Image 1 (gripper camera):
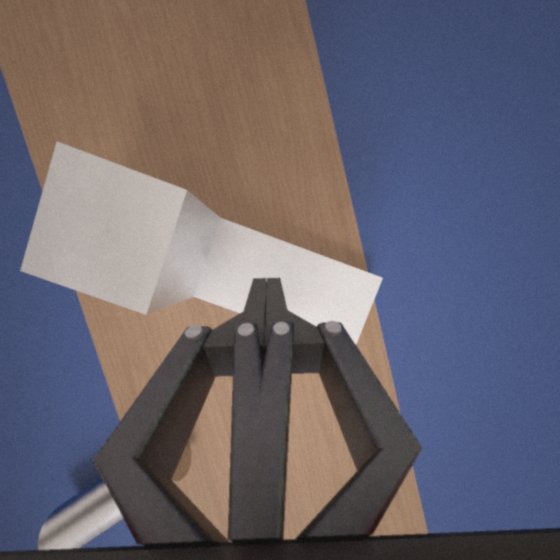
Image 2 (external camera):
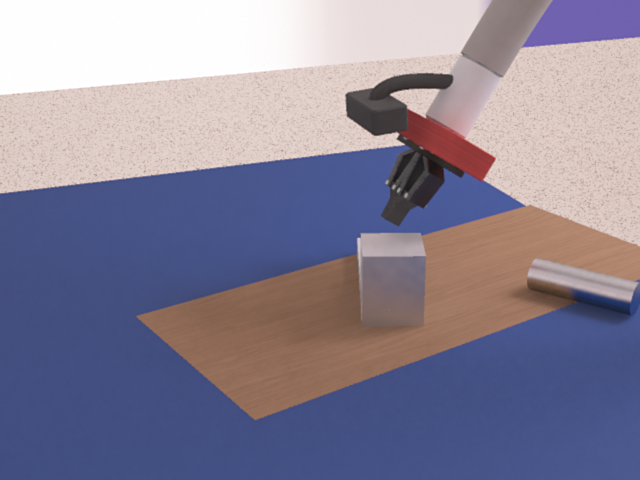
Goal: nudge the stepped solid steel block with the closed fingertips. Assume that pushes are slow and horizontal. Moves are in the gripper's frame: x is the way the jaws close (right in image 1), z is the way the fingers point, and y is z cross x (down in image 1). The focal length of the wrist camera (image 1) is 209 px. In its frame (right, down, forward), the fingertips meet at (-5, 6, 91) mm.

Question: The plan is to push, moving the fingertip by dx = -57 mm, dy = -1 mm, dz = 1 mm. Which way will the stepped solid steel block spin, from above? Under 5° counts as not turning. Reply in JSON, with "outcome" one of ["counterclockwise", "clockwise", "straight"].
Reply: {"outcome": "clockwise"}
